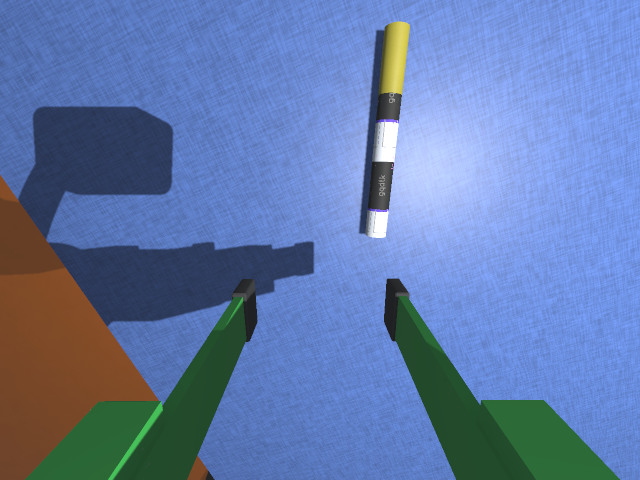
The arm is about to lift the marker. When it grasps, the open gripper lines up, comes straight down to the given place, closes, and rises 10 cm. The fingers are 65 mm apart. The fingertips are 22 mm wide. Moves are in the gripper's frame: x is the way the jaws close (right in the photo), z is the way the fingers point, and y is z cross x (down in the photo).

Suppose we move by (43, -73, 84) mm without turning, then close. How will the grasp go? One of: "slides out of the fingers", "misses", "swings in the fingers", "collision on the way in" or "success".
success
